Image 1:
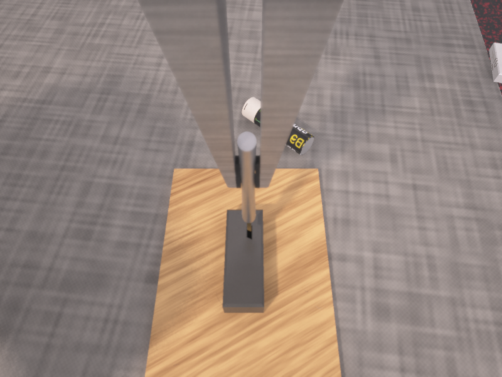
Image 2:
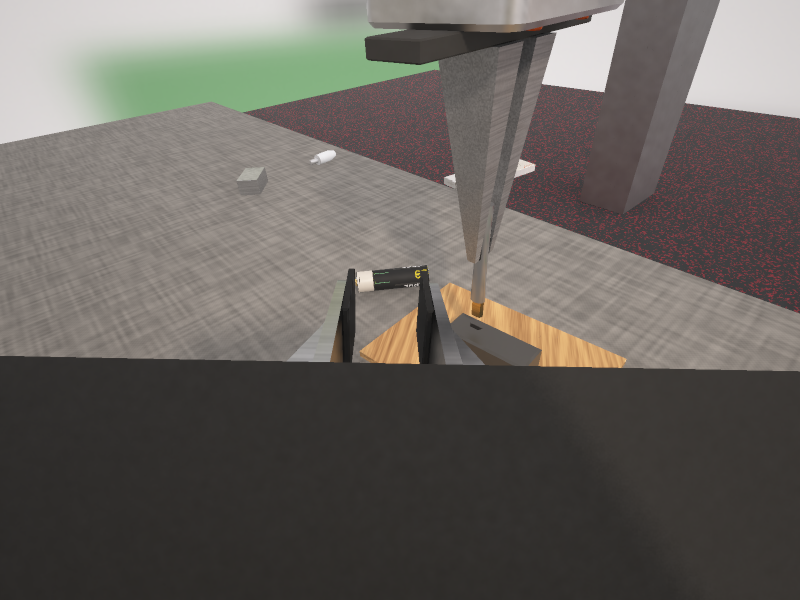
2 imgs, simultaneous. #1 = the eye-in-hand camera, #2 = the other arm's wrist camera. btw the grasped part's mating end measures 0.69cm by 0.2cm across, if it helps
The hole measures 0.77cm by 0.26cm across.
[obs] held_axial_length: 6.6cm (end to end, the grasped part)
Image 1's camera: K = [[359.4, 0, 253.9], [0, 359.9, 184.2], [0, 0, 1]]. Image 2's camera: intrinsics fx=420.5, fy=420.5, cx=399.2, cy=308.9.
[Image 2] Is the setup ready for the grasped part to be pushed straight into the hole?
Yes. It's lined up and straight, so guide it straight in.
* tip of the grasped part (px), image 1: (249, 225)
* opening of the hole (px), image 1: (249, 232)
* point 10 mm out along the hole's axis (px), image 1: (249, 223)
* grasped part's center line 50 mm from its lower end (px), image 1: (247, 167)
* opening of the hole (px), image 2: (475, 326)
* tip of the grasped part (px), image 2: (476, 315)
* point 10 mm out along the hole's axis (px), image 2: (476, 312)
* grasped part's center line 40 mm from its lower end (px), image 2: (481, 252)
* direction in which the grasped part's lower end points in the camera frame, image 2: [0.05, 0.78, 0.62]
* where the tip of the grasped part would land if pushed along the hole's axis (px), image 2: (475, 326)
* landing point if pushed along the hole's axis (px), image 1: (249, 232)
